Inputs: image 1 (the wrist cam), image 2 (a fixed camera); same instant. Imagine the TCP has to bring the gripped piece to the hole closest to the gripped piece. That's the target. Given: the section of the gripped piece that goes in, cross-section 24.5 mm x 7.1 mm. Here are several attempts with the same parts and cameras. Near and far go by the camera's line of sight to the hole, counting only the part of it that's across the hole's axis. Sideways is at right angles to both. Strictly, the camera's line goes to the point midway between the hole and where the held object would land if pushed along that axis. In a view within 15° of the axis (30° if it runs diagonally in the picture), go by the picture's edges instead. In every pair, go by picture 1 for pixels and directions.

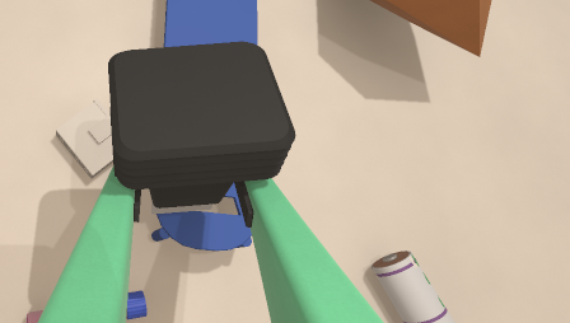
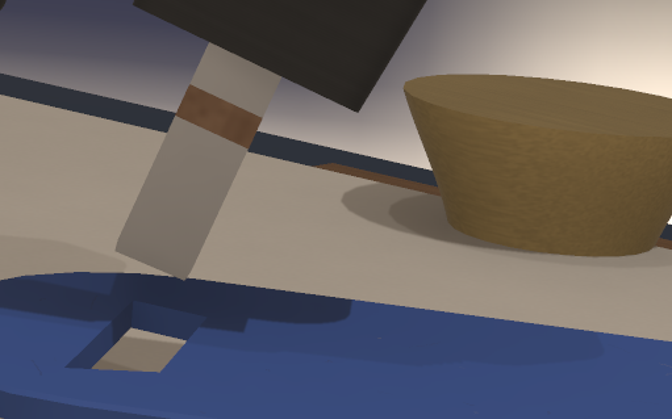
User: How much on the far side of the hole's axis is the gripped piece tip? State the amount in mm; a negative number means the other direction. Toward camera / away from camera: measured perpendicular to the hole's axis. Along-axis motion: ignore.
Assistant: -14

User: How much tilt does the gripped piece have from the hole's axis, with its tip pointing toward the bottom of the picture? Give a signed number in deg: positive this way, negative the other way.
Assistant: 21

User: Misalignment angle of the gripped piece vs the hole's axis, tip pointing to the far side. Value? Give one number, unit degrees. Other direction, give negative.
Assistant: 0
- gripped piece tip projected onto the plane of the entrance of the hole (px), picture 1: (177,205)

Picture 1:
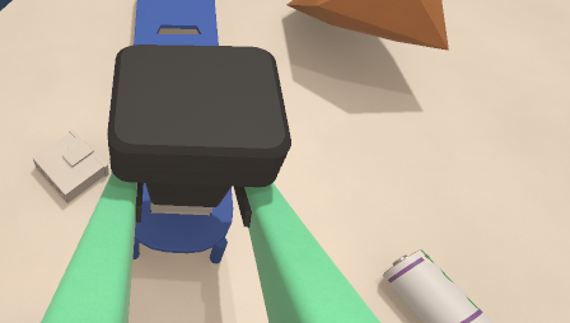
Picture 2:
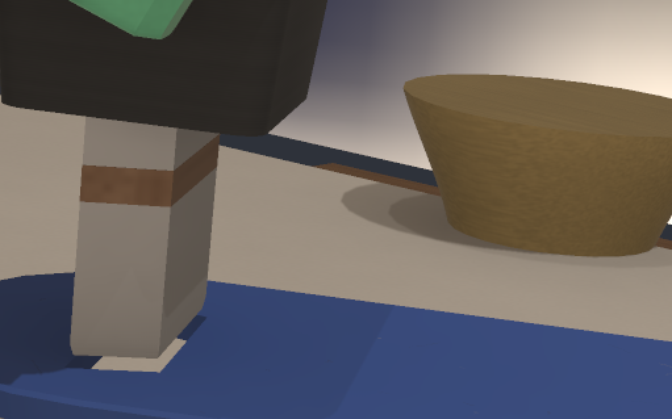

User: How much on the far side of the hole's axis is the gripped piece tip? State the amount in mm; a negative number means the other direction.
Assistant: 0

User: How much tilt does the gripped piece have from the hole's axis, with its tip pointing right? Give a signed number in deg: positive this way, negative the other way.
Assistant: 0

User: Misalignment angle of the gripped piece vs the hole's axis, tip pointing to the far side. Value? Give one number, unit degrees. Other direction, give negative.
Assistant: 0
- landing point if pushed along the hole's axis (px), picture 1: (180,205)

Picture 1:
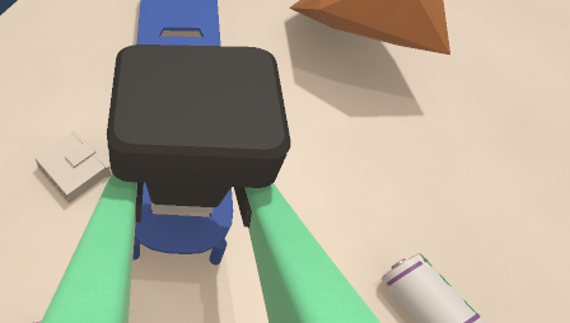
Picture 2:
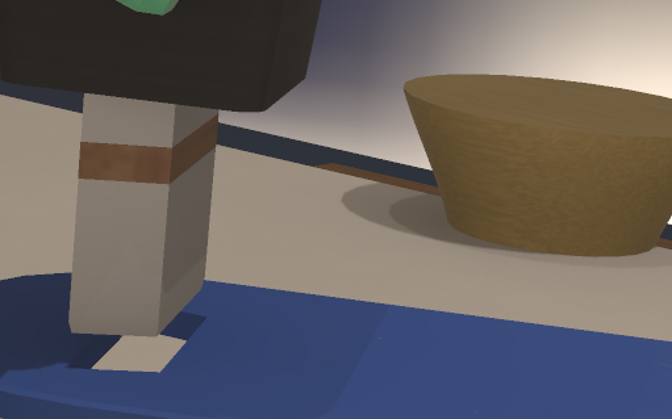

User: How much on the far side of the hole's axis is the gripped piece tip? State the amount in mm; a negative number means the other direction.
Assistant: 0

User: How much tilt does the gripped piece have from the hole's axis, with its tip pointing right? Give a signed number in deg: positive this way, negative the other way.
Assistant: 0

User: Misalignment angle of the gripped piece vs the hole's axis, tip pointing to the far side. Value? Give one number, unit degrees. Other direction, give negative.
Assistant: 0
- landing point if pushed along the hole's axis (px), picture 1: (181,207)

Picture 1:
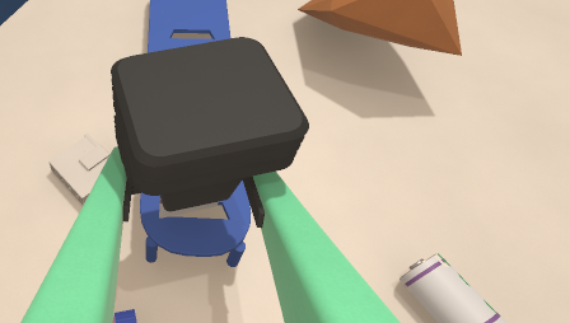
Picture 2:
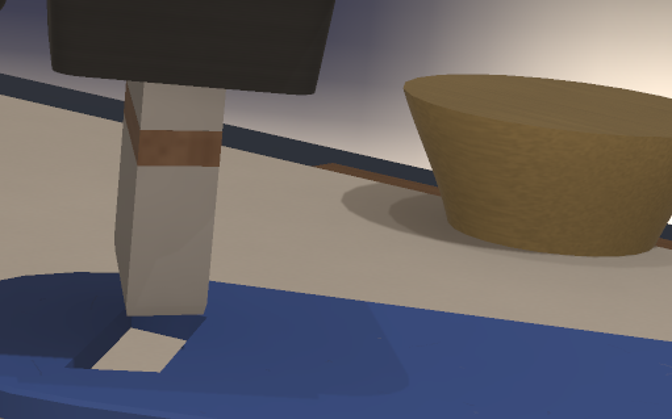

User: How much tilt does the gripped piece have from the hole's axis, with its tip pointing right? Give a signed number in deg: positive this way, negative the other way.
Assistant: 0

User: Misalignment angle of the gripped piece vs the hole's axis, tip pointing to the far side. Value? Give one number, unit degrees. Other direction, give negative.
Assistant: 0
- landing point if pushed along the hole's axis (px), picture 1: (184,209)
